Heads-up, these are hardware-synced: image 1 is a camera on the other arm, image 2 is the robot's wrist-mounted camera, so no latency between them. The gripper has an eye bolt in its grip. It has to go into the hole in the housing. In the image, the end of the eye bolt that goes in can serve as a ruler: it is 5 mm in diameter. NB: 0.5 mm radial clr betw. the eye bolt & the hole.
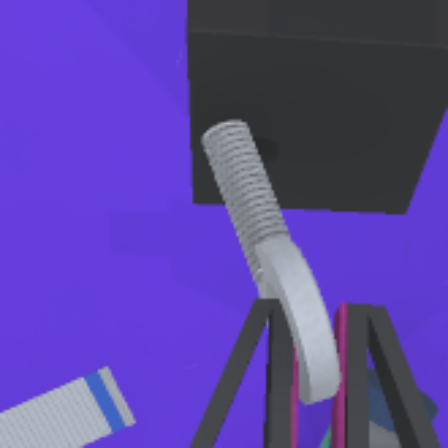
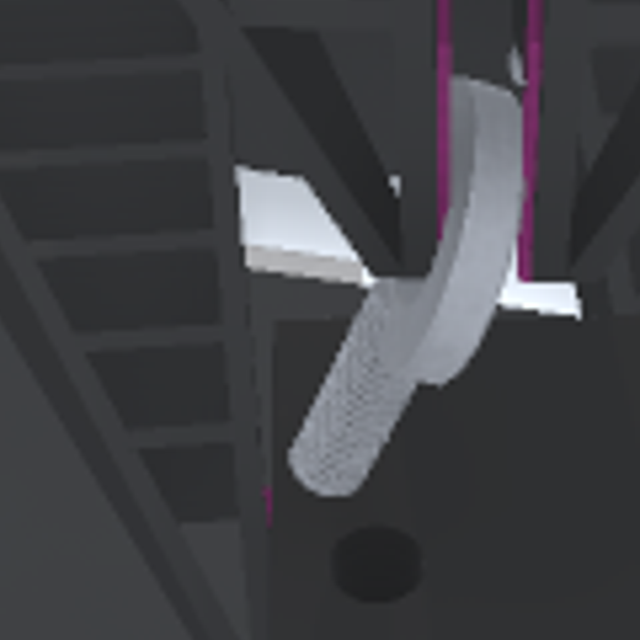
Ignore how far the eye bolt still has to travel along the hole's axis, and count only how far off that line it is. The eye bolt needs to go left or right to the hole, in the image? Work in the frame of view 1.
Right
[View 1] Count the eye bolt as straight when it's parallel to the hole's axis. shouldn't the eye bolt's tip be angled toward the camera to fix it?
no
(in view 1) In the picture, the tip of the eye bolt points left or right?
left
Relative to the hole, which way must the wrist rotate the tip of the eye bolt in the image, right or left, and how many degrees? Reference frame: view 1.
Right, 21 degrees
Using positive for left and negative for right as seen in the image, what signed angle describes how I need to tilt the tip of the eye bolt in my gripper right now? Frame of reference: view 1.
-21°
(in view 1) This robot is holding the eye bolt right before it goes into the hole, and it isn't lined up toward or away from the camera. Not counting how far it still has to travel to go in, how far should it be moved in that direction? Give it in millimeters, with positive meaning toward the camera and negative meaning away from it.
-6 mm
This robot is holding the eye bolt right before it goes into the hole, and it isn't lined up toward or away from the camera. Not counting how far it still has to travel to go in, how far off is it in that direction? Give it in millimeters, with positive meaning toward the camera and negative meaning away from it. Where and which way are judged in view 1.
+6 mm
